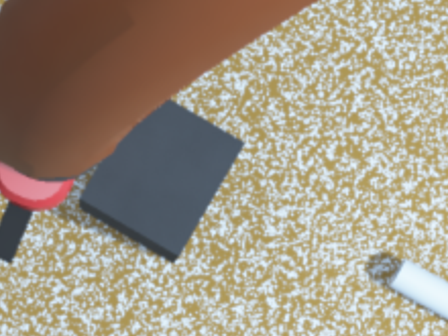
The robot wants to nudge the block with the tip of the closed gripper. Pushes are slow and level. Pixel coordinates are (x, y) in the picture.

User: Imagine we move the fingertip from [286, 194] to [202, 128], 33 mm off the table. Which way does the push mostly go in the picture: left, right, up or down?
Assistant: left

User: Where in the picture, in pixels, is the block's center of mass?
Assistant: [160, 177]

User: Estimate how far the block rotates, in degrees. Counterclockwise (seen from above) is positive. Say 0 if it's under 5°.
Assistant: 34
